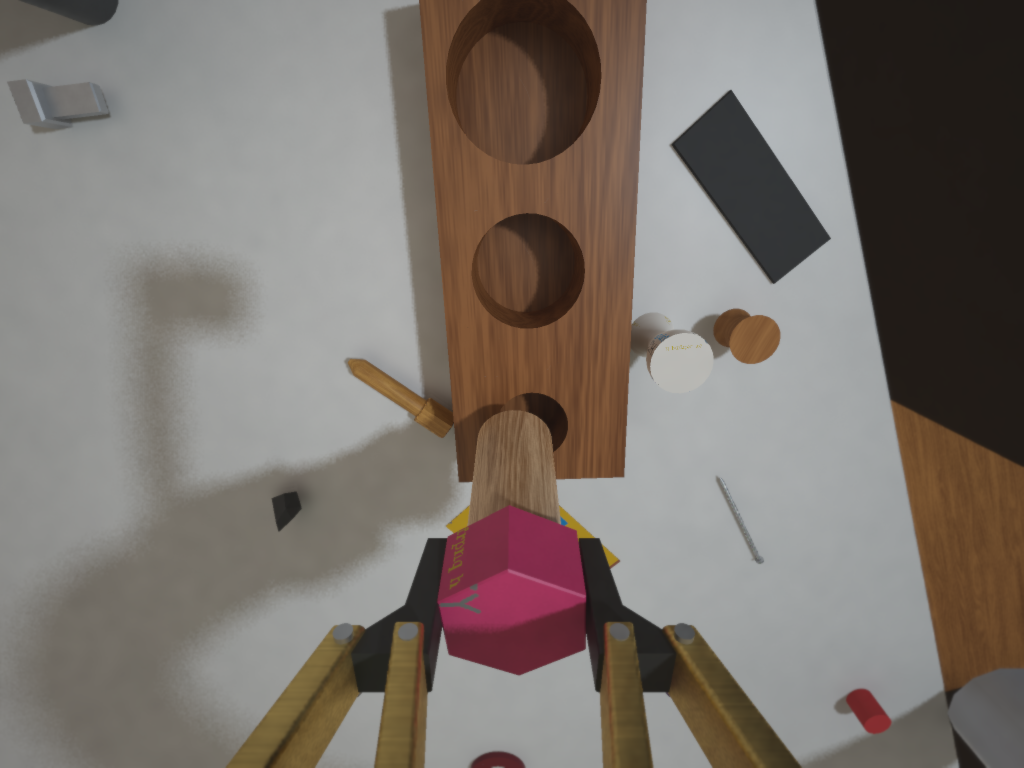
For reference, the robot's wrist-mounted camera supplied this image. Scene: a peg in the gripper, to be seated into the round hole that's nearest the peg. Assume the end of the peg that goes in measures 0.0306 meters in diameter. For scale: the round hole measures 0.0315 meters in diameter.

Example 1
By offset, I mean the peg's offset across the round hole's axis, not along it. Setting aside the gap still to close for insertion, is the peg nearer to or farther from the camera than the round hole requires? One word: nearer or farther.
farther

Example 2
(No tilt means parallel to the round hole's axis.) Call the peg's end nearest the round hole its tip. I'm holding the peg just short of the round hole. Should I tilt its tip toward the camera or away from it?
Away from the camera.

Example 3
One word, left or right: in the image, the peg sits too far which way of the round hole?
left

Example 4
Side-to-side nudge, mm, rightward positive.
7.6 mm

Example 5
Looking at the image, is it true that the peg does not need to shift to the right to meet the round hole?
No
